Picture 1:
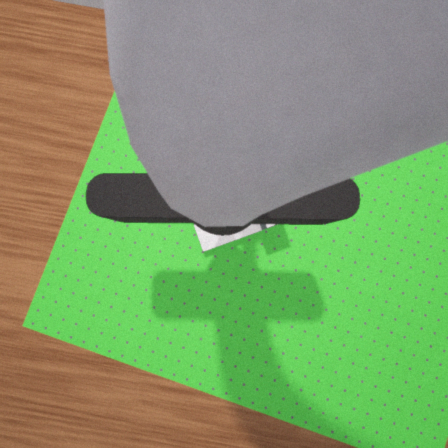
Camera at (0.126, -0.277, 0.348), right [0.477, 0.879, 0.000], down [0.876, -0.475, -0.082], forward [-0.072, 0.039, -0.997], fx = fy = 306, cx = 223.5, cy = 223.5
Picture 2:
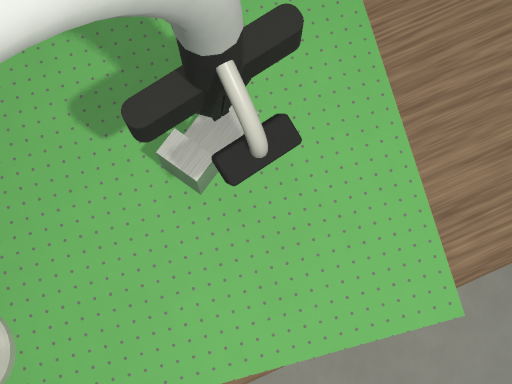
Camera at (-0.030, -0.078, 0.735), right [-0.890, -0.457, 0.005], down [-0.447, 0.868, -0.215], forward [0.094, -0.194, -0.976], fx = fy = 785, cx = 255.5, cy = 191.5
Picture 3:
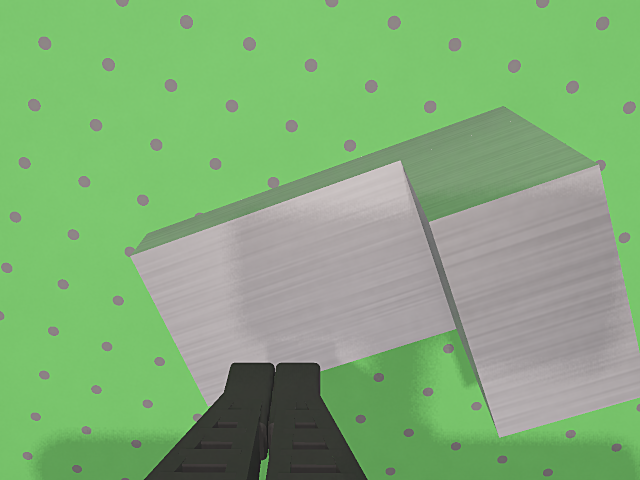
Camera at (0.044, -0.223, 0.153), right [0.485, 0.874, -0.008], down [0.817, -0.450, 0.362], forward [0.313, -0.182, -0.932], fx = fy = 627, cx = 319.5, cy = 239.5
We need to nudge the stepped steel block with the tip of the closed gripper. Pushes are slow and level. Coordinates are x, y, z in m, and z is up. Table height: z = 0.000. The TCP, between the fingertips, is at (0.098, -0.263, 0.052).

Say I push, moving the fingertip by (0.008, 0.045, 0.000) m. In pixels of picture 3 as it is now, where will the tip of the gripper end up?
(513, 311)

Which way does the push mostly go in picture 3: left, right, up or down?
right

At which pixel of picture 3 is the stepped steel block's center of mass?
(412, 263)

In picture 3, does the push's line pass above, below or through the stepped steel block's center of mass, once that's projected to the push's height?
Through it

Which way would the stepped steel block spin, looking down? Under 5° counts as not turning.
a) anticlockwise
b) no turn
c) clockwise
b

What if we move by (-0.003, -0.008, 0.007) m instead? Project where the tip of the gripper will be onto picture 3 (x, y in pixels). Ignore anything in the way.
(227, 407)

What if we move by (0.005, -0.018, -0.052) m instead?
(243, 311)

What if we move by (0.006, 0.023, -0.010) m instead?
(396, 325)

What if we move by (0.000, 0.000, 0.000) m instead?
(275, 378)

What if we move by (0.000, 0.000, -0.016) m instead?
(281, 335)

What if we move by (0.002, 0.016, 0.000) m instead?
(356, 352)

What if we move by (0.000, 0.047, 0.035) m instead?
(584, 383)

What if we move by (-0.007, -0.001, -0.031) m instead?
(264, 280)
